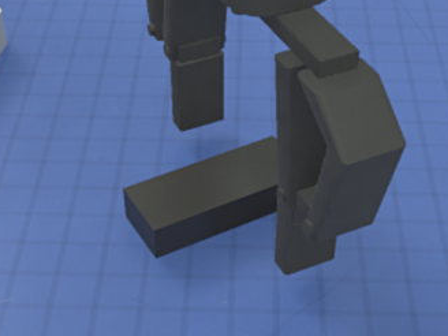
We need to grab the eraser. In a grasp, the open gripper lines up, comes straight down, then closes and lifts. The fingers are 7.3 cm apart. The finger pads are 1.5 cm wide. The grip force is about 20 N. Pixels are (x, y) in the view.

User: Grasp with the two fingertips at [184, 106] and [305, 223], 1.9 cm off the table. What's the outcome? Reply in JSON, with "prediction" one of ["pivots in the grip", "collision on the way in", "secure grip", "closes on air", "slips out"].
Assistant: {"prediction": "closes on air"}
